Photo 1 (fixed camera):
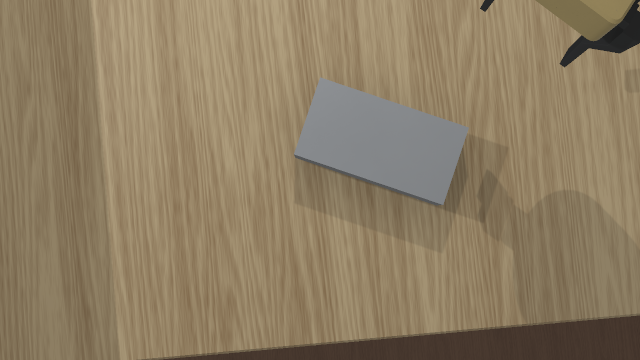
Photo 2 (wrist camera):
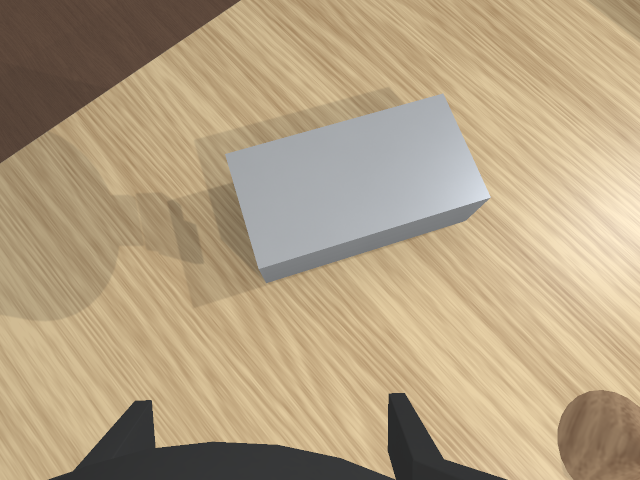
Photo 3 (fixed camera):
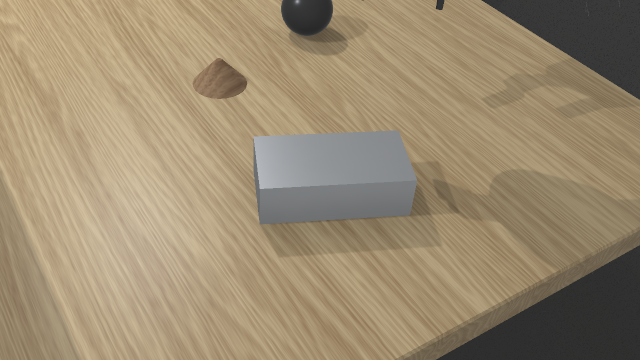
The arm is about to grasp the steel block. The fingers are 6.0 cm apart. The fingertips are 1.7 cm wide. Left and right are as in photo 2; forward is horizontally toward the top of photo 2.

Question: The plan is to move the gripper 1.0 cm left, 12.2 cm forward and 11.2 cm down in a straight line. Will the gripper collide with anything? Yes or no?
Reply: Yes
